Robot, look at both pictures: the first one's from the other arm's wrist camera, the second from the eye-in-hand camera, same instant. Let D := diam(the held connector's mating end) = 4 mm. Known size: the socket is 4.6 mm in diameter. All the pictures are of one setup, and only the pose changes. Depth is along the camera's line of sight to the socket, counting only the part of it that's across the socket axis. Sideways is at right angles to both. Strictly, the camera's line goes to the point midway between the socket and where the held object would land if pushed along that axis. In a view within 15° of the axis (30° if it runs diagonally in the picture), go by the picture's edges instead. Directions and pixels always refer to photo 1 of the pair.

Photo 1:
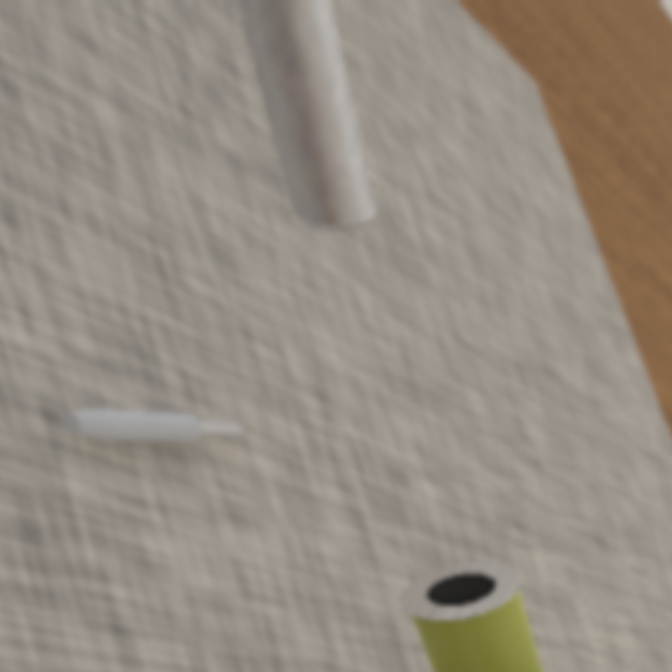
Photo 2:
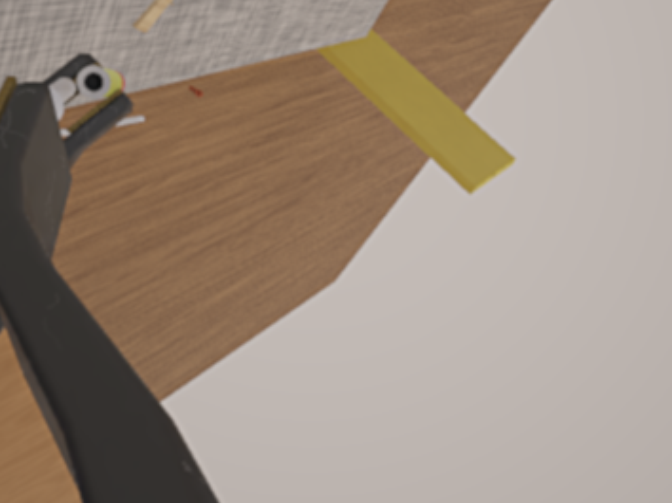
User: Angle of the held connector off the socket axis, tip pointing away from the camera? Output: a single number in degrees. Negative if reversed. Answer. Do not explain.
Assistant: 9
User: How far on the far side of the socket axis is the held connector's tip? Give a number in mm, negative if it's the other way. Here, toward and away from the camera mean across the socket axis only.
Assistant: -1.5
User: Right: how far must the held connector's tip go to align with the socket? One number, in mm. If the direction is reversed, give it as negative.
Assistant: -0.1
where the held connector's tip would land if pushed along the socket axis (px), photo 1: (467, 600)
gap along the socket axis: 23.8 mm

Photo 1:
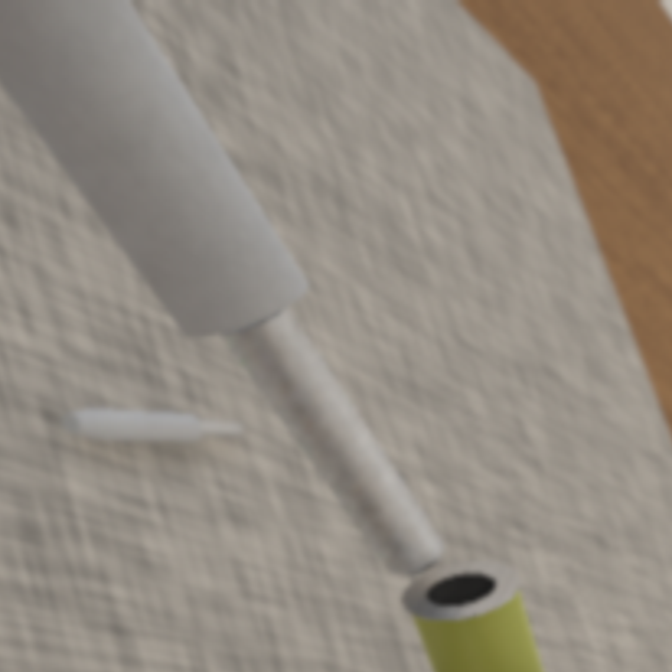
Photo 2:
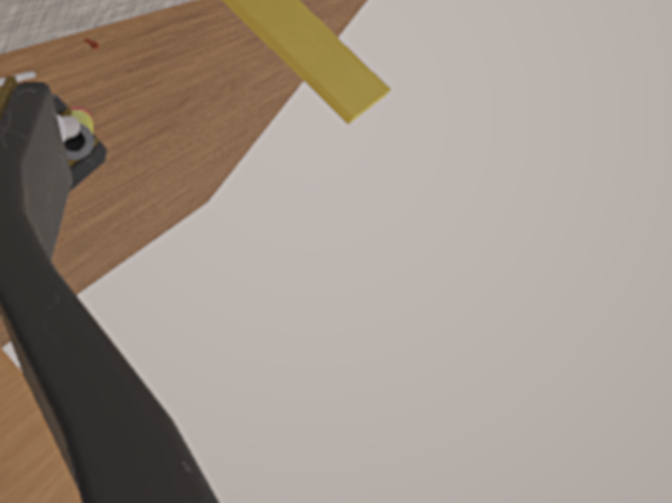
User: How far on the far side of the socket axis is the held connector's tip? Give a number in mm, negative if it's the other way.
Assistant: 2.6
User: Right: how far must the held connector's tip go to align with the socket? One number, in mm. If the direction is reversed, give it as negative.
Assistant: 1.9
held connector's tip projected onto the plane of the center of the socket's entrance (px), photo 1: (426, 579)
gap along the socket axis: 1.2 mm

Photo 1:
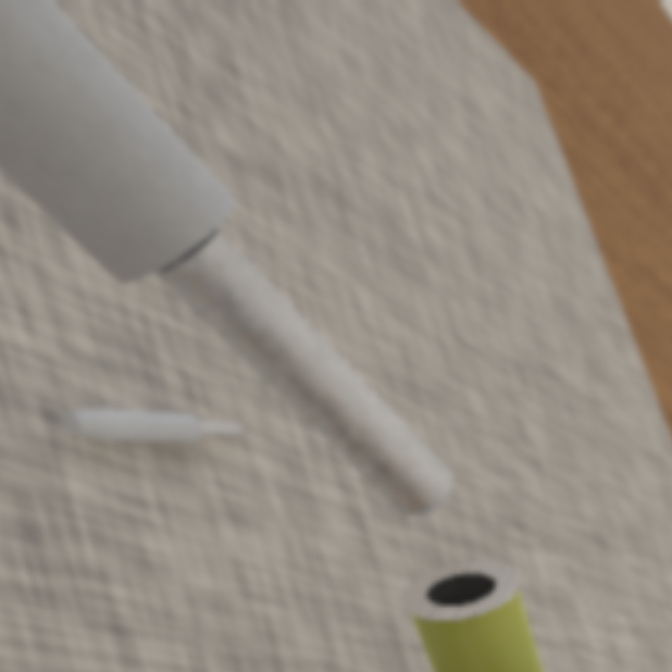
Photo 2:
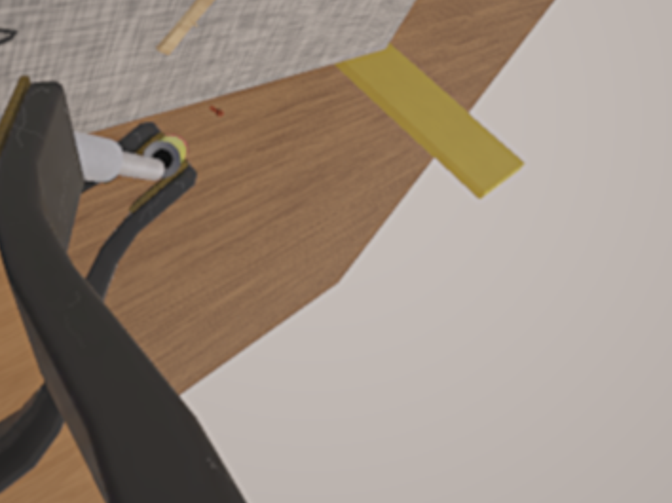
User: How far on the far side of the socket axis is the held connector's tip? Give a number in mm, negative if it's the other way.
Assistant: -1.4
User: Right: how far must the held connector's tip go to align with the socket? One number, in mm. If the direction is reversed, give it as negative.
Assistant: -0.2
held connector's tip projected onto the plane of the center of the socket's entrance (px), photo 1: (467, 599)
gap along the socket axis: 7.3 mm
